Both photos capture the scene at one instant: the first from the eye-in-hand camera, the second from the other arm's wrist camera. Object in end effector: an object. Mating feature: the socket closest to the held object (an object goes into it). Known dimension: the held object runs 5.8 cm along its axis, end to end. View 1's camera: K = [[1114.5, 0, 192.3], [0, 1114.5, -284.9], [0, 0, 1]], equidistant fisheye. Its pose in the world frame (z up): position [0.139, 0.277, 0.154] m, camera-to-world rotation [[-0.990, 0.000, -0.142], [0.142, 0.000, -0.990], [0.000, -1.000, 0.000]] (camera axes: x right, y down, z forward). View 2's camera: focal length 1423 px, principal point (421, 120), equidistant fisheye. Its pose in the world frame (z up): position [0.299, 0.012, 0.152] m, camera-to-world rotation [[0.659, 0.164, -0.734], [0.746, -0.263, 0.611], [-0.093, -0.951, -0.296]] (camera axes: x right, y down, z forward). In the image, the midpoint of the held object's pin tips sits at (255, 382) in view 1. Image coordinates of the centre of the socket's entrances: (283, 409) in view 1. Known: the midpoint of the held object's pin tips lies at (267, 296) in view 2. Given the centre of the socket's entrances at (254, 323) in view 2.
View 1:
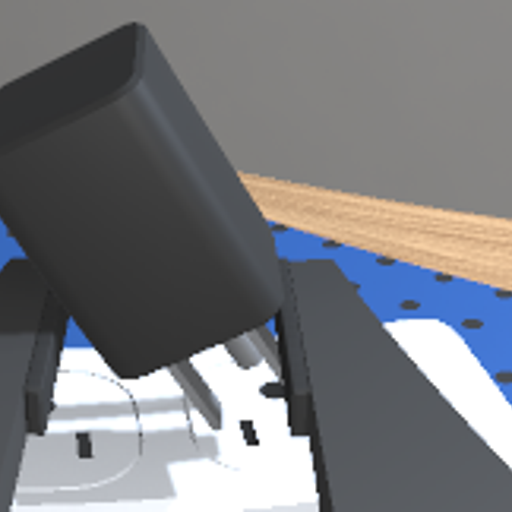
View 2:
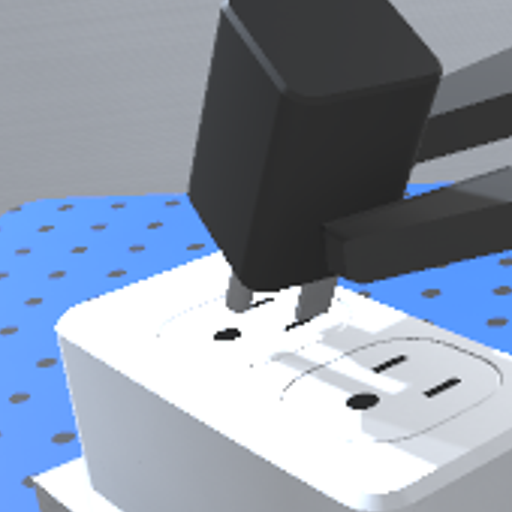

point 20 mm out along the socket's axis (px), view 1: (287, 304)
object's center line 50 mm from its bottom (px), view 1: (84, 133)
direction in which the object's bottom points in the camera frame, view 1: [0.48, 0.87, 0.06]
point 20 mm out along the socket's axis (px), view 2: (239, 218)
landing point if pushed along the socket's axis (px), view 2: (272, 329)
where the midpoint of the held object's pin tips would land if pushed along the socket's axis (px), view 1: (254, 415)
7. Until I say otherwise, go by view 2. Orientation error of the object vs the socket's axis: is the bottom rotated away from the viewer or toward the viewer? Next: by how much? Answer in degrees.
away, 25.5°
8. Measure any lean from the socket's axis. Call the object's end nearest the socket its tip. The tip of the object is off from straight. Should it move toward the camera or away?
toward
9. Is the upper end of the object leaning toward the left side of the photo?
No
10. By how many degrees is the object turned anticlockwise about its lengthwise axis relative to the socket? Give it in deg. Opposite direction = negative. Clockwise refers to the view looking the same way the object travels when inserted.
-8.2
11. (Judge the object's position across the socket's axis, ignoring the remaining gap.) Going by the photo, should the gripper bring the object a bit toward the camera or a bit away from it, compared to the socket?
A bit away from the camera, 3.7 mm.
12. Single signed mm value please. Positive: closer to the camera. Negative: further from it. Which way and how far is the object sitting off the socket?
3.7
